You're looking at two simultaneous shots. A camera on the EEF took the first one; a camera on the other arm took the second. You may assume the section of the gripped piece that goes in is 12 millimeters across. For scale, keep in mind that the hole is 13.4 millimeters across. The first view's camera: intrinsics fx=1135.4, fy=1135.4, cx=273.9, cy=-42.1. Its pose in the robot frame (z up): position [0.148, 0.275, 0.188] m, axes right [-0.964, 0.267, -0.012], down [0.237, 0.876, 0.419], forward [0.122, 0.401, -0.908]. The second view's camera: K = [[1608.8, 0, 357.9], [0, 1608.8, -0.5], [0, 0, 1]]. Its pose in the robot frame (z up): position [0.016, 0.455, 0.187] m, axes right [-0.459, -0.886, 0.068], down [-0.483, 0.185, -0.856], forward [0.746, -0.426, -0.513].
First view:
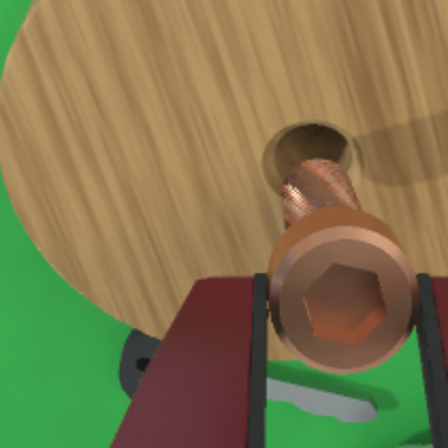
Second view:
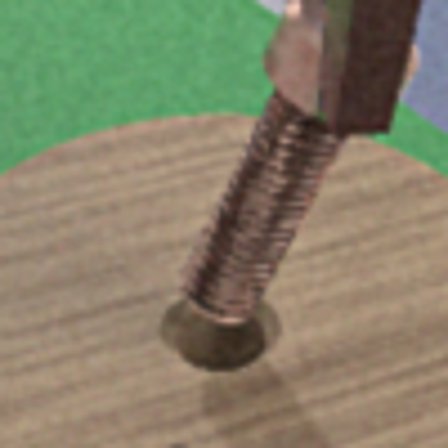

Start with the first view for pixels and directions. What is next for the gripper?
Tilt the gripped piece's rear end 3.6 degrees left and 20.3 degrees farther from the camera, pivoting on its tip. Shift the gripped piece 0.9 mm closer to the camera. Then push it straight in.
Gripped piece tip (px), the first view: (316, 192)
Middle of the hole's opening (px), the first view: (312, 164)
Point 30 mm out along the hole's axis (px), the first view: (316, 285)
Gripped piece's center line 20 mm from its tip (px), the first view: (326, 231)
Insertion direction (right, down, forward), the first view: [0.01, -0.42, 0.91]
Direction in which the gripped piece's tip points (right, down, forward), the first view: [-0.04, -0.08, 1.00]
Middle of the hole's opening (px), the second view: (220, 328)
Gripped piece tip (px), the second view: (216, 295)
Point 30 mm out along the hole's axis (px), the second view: (226, 159)
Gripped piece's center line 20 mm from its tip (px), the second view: (271, 189)
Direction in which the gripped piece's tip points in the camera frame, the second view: [-0.41, 0.79, 0.45]
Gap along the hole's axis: 6.8 mm
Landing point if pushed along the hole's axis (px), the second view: (215, 331)
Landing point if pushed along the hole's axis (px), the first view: (315, 168)
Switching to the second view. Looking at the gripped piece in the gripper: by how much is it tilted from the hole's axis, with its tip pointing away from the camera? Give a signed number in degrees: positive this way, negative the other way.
-0.4
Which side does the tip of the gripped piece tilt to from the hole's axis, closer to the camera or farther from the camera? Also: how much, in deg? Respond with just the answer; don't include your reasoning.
0.4 degrees closer
